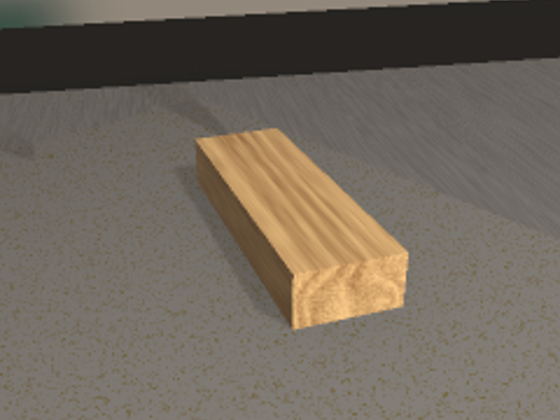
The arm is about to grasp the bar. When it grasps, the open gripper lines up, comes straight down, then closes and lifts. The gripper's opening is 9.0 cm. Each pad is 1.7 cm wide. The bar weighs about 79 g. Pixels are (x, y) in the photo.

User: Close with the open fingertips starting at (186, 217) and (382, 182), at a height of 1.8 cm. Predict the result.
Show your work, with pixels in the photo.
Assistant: Way in: clear.
The fingers overlap it by 0.5 cm from their tips.
Width at the pads: 4.3 cm
Once gripped, the pads press on it head-on.
Weight: about 79 g
Center of mass: (283, 210), 0.3 cm horizontally from the middle of where it's gripped
The pads can hold that.
Answer: It's held firmly, and lifts cleanly.
